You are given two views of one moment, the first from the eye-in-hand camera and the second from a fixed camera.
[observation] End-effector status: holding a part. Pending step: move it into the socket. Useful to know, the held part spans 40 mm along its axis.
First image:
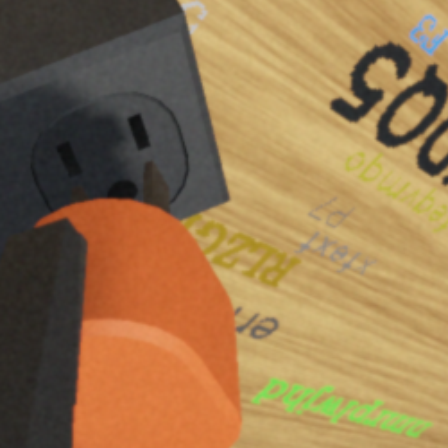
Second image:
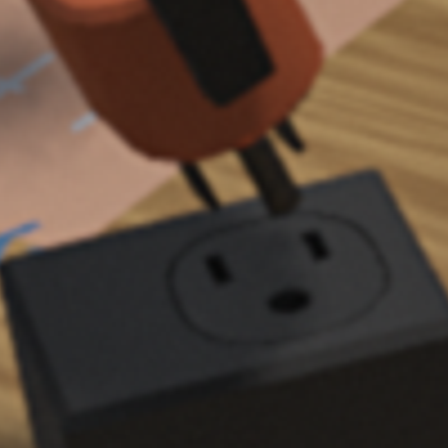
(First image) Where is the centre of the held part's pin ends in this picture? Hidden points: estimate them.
[135, 208]
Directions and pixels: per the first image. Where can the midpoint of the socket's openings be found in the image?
[113, 168]
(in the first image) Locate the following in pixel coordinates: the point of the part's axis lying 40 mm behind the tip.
[129, 412]
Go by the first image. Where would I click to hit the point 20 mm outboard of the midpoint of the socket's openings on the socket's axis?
[145, 246]
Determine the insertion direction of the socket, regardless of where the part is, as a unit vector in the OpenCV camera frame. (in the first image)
[-0.33, -0.77, 0.55]
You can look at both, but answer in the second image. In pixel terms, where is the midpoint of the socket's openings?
[277, 277]
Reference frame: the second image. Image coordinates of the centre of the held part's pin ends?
[267, 188]
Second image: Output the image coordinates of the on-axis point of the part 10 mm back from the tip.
[232, 125]
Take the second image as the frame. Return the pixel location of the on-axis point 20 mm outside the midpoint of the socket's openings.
[253, 140]
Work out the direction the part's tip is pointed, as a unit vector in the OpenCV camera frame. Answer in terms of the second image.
[0.34, 0.69, 0.64]
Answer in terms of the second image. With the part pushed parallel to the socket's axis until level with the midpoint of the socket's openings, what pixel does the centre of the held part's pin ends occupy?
[281, 272]
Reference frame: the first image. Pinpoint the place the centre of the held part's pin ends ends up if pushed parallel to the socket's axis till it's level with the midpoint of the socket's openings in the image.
[115, 162]
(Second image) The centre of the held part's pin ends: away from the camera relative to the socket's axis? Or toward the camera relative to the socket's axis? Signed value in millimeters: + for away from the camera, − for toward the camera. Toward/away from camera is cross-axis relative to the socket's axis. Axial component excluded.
1
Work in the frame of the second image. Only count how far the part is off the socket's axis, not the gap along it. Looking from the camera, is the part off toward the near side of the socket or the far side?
Far side
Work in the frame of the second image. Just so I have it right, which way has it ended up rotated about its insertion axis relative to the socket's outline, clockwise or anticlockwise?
Anticlockwise
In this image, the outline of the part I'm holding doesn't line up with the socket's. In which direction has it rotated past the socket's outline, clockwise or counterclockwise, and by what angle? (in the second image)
Counterclockwise, 10°.
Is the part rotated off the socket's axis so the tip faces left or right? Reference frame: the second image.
right
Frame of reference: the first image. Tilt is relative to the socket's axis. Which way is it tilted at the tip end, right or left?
right
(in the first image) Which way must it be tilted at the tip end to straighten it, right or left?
left
